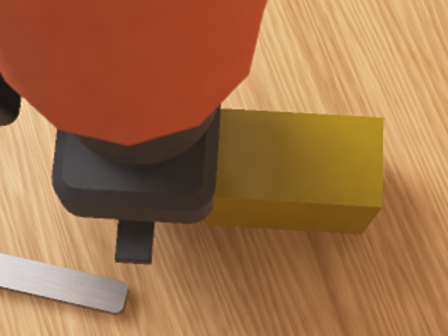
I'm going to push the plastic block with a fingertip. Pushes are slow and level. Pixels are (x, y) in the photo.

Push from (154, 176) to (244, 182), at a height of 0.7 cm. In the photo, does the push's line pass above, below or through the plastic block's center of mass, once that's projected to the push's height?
Through it

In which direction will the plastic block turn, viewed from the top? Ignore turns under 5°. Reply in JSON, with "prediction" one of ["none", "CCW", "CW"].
{"prediction": "none"}
